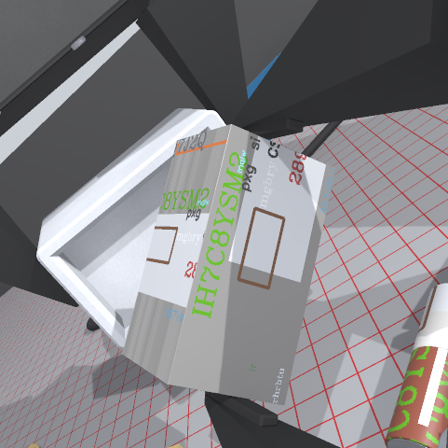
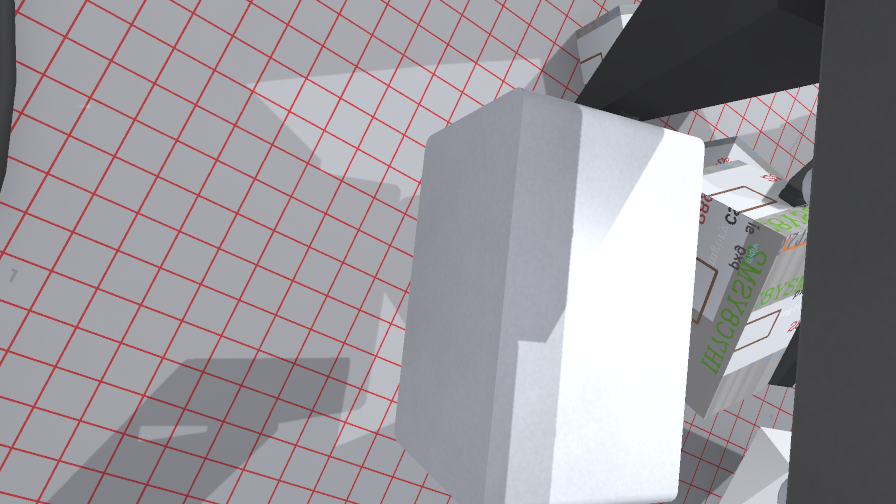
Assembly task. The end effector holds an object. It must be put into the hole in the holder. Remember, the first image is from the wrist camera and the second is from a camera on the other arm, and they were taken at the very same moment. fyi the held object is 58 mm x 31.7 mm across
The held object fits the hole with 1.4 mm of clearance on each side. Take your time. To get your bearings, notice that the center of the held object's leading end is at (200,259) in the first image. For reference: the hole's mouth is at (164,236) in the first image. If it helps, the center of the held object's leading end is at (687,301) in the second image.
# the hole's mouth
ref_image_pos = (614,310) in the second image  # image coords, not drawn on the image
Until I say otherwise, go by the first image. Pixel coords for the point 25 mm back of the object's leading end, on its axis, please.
(256,267)
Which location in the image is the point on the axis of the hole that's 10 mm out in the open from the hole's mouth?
(171,245)
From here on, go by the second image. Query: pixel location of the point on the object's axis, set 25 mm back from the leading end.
(751,277)
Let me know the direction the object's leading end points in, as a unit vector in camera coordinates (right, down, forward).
[-0.89, 0.23, -0.40]
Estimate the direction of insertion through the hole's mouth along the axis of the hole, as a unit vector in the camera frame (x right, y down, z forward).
[-0.91, -0.12, -0.40]
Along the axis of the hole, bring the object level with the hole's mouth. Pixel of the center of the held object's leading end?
(608,292)
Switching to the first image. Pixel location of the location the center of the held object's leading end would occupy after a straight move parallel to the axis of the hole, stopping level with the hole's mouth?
(179,234)
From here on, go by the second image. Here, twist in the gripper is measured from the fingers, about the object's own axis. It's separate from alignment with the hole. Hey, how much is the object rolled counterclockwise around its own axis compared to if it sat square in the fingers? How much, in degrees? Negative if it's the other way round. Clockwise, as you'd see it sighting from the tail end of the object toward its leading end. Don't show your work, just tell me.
-9
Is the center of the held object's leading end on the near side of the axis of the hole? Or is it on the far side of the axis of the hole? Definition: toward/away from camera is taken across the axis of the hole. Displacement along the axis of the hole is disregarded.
far side
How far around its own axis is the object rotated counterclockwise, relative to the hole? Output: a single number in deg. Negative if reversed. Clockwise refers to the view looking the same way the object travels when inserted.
32
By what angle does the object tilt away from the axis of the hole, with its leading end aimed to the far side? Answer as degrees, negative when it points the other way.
0
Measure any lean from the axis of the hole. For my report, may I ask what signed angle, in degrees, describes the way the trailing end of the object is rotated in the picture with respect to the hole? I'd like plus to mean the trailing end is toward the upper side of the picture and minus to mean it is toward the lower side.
+20°
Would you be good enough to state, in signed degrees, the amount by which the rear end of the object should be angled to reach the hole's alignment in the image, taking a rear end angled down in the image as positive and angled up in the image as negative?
+20°
